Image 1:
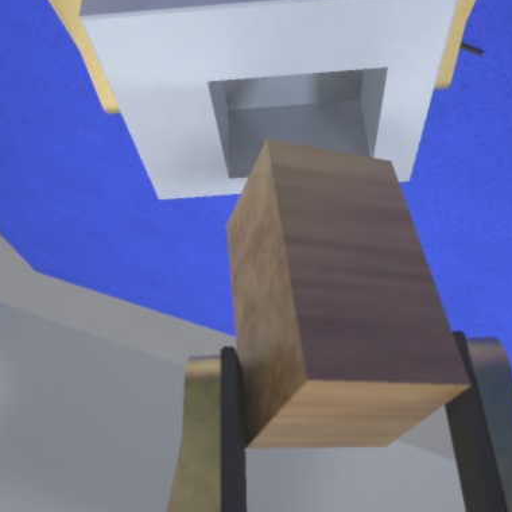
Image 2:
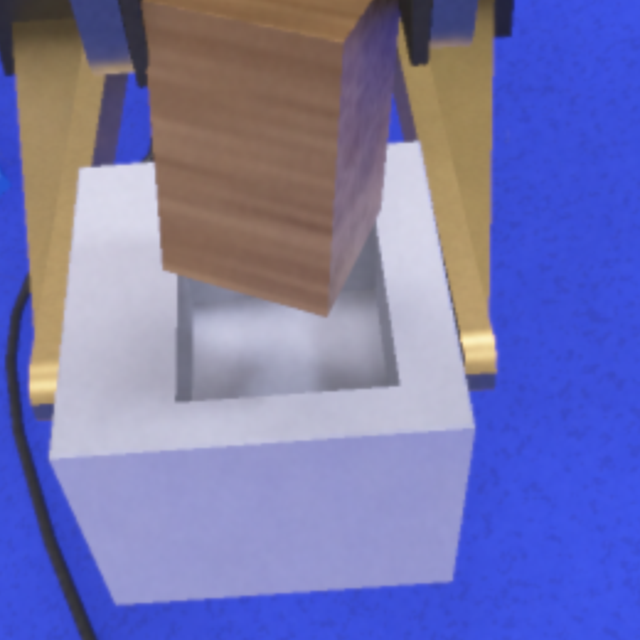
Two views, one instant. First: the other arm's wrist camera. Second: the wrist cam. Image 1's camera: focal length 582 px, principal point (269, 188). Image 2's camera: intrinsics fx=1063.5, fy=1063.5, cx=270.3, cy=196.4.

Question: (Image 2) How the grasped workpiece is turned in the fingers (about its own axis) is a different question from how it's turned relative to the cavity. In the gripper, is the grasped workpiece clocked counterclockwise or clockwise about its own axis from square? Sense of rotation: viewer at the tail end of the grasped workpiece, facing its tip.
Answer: clockwise
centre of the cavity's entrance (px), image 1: (298, 129)
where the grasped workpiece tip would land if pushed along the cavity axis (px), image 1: (299, 129)
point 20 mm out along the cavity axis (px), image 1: (309, 242)
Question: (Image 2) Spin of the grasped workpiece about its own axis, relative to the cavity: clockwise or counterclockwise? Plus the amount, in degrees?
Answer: 24° clockwise
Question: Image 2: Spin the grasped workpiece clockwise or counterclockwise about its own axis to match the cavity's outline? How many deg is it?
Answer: 24° counterclockwise
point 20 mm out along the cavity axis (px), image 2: (270, 191)
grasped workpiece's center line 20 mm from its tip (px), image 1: (330, 315)
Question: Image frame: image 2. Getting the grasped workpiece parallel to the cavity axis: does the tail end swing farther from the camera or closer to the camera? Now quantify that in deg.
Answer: 9° closer
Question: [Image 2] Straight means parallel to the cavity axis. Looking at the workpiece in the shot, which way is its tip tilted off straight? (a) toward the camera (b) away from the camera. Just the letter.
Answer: a
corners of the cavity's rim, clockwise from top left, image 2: (178, 230), (375, 215), (400, 386), (175, 402)
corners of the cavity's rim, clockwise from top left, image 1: (207, 81), (388, 67), (372, 168), (228, 178)
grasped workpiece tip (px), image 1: (305, 194)
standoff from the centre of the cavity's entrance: 12 mm
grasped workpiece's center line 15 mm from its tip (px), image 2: (277, 130)
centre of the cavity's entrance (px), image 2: (281, 303)
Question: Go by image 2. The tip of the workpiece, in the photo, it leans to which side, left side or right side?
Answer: left
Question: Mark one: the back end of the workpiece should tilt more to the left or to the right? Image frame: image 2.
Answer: left
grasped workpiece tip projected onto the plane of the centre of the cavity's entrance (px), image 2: (281, 302)
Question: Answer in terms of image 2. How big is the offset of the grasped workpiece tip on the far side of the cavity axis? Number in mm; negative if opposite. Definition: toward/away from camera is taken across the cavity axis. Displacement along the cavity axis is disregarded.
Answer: 0
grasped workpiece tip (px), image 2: (275, 239)
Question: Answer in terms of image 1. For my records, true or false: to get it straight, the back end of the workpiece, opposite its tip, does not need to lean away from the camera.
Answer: False
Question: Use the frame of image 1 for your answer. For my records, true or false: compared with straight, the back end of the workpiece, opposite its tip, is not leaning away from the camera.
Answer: True
